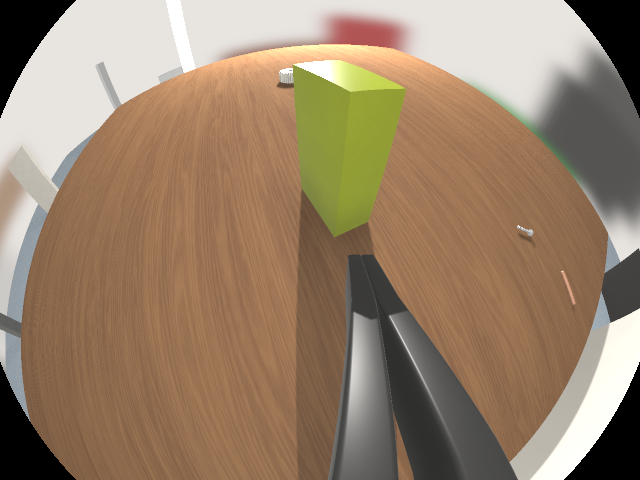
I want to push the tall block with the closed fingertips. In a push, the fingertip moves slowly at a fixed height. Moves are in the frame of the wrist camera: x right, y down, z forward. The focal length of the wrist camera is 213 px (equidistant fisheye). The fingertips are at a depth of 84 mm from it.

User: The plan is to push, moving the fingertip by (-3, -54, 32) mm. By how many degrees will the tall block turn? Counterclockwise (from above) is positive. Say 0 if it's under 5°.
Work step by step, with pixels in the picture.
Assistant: The push goes from (359, 274) to (342, 168).
In the picture, it goes mostly up.
The center of mass is at (337, 151). Projected to the push's height, it's at (337, 157).
The push's line passes through the center of mass.
Pushing up, through the center of mass, slides it with almost no turn.
Answer: 0

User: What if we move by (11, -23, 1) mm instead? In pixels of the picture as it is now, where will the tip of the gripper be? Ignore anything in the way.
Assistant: (385, 217)

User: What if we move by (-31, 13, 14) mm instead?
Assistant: (288, 296)
